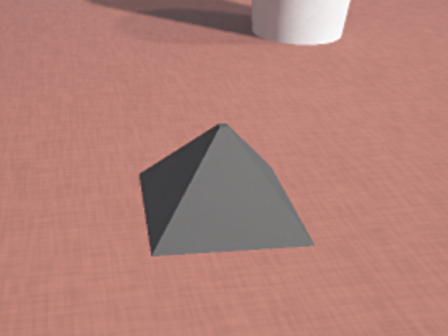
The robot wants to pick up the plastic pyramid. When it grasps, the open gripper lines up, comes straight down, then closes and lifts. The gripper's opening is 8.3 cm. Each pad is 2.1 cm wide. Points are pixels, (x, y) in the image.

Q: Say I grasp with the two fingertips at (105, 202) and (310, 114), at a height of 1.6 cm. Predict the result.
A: It slips out of the fingers as they lift.
